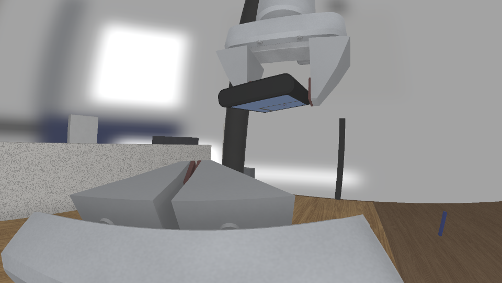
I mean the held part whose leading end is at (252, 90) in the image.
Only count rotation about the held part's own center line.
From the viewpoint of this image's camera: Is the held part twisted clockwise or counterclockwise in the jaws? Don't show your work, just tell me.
counterclockwise
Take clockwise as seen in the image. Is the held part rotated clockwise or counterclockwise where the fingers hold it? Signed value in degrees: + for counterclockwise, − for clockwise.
+10
